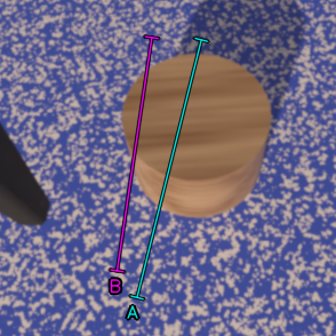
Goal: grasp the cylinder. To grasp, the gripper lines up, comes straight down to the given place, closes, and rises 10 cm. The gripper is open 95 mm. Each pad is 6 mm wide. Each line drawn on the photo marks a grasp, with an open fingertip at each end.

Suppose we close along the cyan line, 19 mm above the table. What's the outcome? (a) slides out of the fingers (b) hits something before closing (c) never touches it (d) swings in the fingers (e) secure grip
e
